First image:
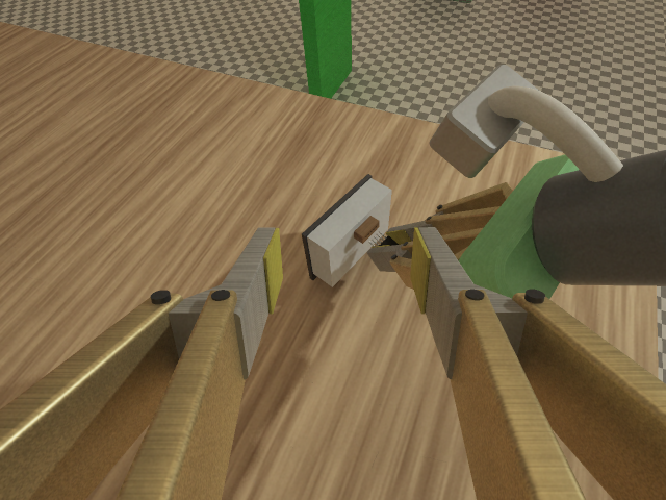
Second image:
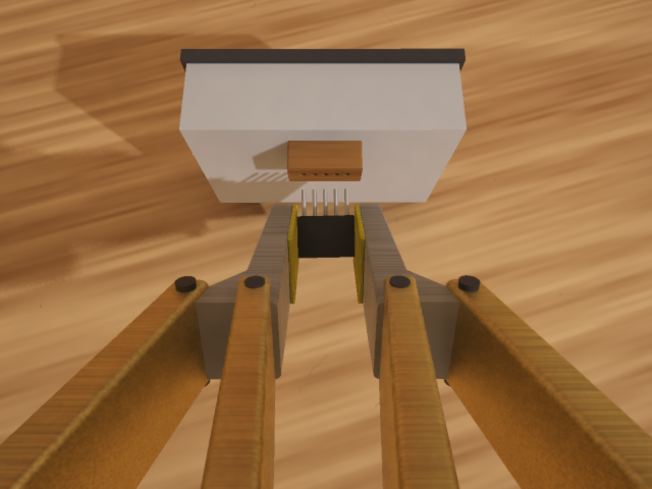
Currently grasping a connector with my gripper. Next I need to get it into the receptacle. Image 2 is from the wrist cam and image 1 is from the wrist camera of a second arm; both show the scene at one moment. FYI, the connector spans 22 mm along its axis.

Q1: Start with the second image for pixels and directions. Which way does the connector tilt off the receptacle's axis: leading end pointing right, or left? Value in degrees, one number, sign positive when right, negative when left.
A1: -1
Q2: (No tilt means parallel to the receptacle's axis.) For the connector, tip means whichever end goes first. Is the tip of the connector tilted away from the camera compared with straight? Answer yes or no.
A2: no
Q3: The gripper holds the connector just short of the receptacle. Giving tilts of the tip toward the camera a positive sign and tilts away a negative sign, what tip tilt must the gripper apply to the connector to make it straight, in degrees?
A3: -19°
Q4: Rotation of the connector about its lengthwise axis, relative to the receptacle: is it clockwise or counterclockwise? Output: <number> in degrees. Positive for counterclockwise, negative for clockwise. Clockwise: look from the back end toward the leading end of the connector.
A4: 0
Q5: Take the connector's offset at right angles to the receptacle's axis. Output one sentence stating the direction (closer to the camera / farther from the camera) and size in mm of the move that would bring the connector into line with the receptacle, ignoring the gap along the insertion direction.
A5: Move it 3.8 mm closer to the camera.
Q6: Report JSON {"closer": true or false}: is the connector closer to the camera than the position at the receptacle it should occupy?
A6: {"closer": false}
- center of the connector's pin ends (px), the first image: (374, 236)
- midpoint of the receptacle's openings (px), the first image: (371, 232)
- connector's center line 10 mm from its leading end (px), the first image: (382, 244)
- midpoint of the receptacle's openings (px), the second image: (324, 174)
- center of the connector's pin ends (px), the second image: (325, 189)
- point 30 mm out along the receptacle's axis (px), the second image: (325, 265)
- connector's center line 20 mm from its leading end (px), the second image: (326, 250)
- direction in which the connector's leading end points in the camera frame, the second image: [-0.02, -1.00, -0.02]
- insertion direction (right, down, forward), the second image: [0.00, -0.95, 0.31]
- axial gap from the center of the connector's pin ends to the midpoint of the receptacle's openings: 3.4 mm
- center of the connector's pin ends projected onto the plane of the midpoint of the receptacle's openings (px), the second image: (325, 179)
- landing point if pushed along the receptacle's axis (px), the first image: (371, 234)
